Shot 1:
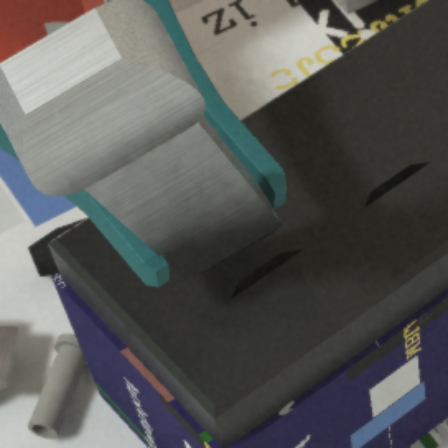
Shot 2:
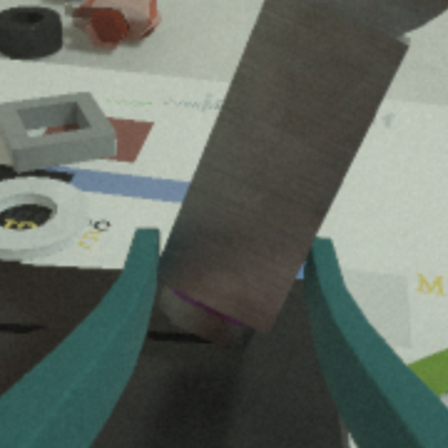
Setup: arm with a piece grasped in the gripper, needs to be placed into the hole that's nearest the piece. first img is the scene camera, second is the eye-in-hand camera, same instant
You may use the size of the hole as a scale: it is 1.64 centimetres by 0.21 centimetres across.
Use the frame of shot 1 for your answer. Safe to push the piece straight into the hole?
Not yet. Swing the piece's rear end 12° to the right and 17° away from the viewer, pivoting on its bottom. Twist it 14° anticlockwise, as seen from its rear end. Move the piece 0.0038 m to the right and 0.0023 m toward the viewer. Then push it straight in.
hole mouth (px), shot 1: (264, 270)
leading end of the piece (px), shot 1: (237, 248)
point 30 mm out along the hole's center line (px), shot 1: (240, 158)
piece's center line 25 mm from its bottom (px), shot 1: (191, 199)
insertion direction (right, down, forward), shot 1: [-0.01, 0.48, 0.88]
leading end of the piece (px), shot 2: (198, 332)
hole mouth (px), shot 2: (185, 337)
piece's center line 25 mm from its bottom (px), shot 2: (260, 194)
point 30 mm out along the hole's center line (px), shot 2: (189, 179)
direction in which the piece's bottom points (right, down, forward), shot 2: [-0.36, 0.85, 0.38]
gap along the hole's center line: 0.0047 m
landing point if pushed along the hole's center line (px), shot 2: (197, 354)
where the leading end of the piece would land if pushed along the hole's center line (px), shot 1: (240, 264)
